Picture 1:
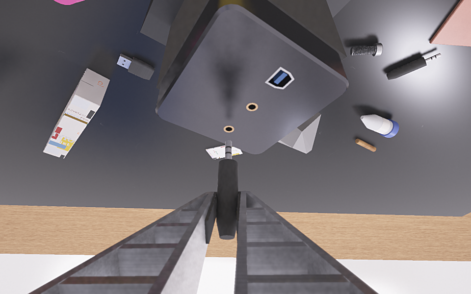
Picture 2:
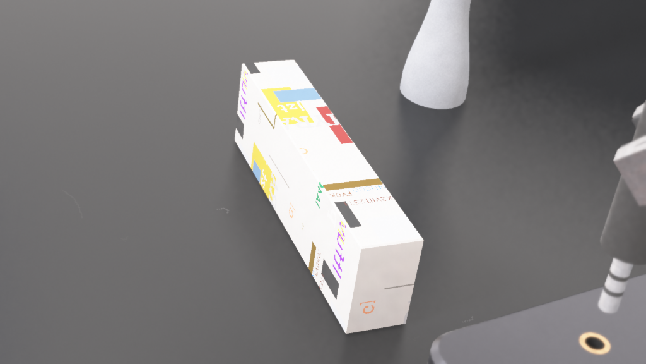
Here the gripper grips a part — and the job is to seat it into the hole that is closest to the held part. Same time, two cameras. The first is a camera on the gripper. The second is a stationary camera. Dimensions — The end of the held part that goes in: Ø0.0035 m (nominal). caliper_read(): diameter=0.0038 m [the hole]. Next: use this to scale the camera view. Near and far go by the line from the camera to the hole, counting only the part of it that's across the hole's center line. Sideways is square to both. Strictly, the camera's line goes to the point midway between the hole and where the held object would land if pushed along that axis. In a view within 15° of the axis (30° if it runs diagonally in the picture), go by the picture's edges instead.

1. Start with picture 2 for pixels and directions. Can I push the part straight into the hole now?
Yes. It's lined up and straight, so guide it straight in.
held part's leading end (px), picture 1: (228, 141)
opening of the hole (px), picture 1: (228, 129)
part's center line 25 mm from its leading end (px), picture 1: (227, 184)
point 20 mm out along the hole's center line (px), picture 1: (228, 160)
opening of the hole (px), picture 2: (594, 343)
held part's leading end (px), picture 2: (607, 309)
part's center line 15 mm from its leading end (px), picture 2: (629, 242)
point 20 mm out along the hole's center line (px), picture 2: (624, 257)
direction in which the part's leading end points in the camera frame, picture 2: [-0.13, 0.82, 0.55]
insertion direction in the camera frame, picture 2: [-0.12, 0.82, 0.55]
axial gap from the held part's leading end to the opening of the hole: 8.3 mm
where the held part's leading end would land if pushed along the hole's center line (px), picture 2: (595, 343)
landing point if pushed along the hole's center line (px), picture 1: (228, 129)
